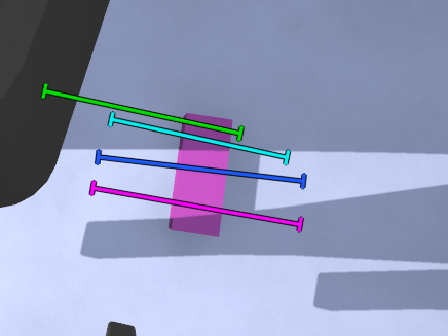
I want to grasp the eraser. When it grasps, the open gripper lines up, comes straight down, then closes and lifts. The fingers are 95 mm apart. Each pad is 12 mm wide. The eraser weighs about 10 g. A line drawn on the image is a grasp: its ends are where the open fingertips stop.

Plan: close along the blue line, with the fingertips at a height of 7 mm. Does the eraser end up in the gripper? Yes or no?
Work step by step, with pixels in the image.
Open fingertips: (98, 157) and (303, 181)
Way in: clear.
The fingers overlap it by 4 mm from their tips.
Width at the pads: 21 mm
Once gripped, the pads press on it head-on.
Weight: about 10 g
Center of mass: (200, 174), 2 mm horizontally from the middle of where it's gripped
The pads can hold that.
Answer: Yes
